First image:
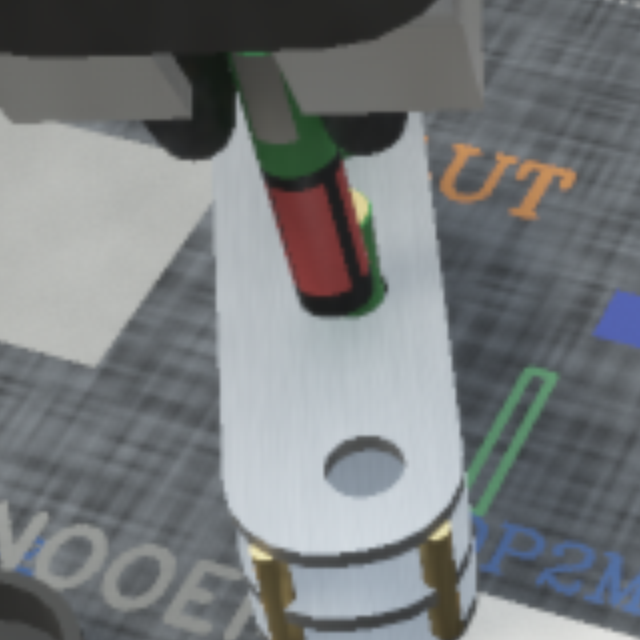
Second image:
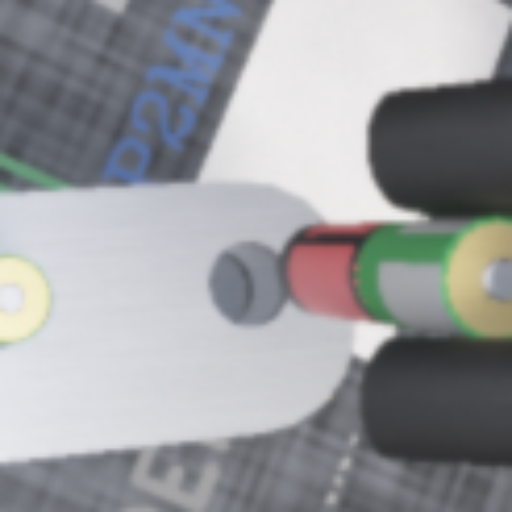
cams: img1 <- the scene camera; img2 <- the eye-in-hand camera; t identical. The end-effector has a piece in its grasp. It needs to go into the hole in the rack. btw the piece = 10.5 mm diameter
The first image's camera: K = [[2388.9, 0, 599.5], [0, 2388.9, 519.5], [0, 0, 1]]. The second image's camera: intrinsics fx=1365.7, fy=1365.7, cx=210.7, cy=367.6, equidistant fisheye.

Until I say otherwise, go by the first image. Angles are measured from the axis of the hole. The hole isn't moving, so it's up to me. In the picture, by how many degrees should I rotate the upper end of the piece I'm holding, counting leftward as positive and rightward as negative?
-4°

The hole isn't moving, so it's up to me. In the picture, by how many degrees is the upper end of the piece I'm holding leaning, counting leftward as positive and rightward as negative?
4°

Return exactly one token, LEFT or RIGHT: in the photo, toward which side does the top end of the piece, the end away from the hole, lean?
LEFT

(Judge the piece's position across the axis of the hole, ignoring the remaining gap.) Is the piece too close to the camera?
No.

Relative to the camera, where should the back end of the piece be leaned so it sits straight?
Toward the camera

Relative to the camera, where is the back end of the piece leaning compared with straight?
Away from the camera
